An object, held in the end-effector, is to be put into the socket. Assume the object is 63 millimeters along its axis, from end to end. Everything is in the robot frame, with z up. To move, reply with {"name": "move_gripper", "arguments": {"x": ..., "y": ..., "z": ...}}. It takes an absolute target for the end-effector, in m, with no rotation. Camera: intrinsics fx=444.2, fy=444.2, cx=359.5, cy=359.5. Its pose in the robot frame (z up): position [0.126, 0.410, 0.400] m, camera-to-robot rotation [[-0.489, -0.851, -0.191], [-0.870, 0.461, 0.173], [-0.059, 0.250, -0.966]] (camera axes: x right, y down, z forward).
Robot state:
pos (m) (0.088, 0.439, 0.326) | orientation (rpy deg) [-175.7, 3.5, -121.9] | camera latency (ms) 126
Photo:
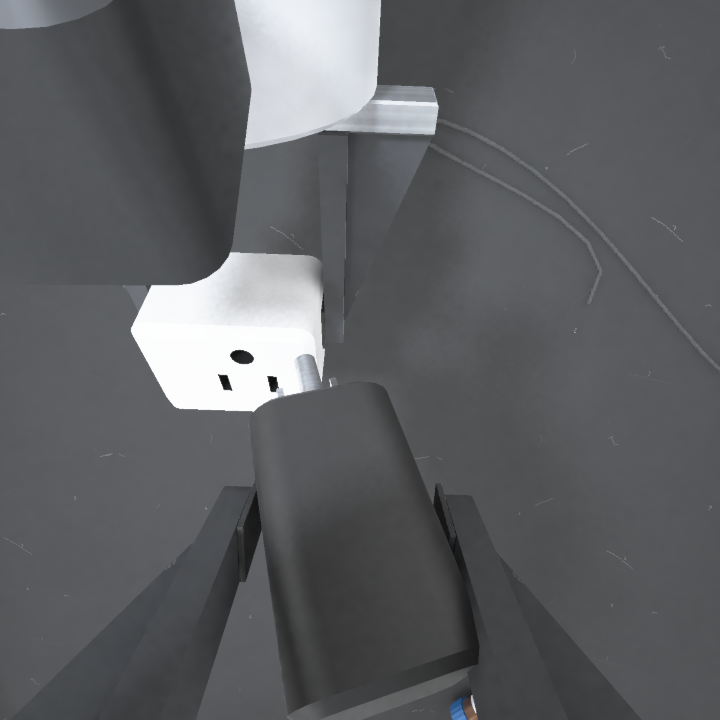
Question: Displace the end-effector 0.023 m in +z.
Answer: {"name": "move_gripper", "arguments": {"x": 0.088, "y": 0.439, "z": 0.349}}
